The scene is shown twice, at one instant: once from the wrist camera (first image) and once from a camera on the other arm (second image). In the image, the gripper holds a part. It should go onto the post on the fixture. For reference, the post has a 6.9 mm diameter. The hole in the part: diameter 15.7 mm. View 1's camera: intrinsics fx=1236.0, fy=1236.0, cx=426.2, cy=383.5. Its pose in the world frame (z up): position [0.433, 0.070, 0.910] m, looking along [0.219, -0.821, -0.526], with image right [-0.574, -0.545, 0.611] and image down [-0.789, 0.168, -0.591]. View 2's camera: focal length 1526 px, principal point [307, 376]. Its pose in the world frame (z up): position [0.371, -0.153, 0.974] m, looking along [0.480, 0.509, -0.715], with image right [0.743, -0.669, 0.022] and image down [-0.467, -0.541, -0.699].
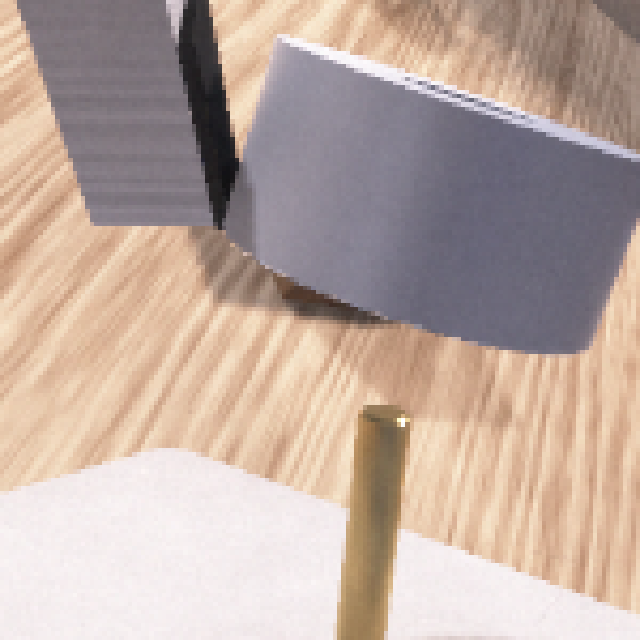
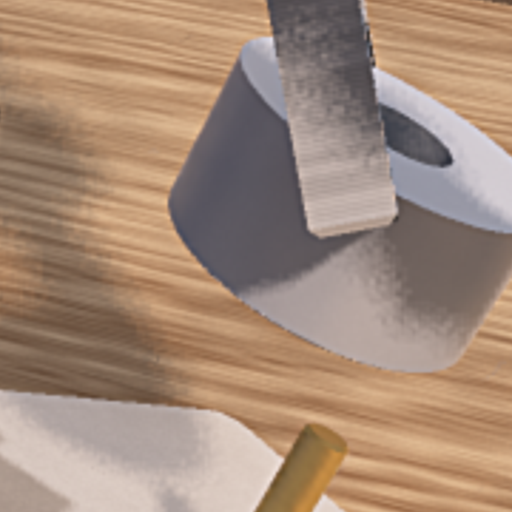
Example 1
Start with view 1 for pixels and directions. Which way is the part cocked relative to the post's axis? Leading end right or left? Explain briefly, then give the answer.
Leading end at [409, 282]
20 mm back along its center line: [465, 109]
If it were straight, that would be at [429, 102]
The difference has a component of 36.5 px right
At about 9.22 px/mm, that's 36.5 / 9.22 = 4.0 mm
Its tail end leans asin(4.0 / 20) = 12° that way, so its leading end points left
So: Left

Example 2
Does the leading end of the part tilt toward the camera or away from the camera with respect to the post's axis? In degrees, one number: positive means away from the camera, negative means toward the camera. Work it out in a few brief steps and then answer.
If it were straight, the part would be seen about 79° from end-on
It's seen about 79° from end-on
Its tail end leans 79 - 79 = 0°
So: 0

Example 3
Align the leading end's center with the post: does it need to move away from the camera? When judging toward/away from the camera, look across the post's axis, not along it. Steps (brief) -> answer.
View 1: leading end at [409, 282], post at [385, 411]
View 2: leading end at [319, 269], post at [328, 434]
Let g be the gap along the axis, d the offset away from view 1's camera, and s the offset to the right in view 1
s ≈ 1.1 mm
In view 1 it looks 14.7 mm out along the axis: 0.96 g + 0.3 d = 14.7
In view 2 it looks -11.9 mm across the axis (right is positive): 1.0 d + 0.05 s = -11.9
Solving: g = 19.0 mm, d = -12.0 mm
So: Yes

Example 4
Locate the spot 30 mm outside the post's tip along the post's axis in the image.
[411, 173]

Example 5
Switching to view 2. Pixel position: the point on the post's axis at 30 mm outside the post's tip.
[442, 242]

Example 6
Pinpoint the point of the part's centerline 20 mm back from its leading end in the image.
[393, 139]

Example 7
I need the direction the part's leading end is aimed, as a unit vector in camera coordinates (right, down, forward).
[-0.46, 0.77, 0.44]

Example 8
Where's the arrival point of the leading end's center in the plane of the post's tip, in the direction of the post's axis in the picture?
[249, 392]

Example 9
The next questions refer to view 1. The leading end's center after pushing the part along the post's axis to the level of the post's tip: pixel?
[391, 442]
